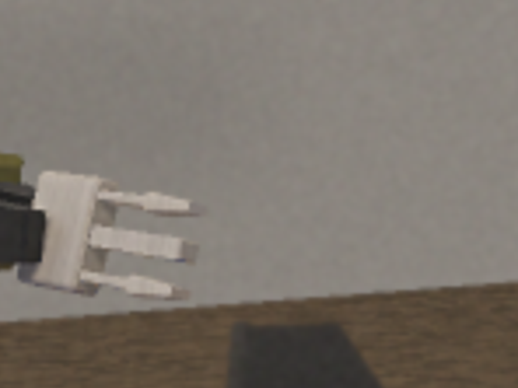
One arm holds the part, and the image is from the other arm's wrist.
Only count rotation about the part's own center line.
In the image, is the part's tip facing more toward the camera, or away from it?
Toward
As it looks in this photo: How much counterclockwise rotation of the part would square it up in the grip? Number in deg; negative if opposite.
11
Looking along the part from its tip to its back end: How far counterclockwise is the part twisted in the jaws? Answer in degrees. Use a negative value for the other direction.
-11
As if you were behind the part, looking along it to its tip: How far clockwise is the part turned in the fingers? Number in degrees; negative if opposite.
-11
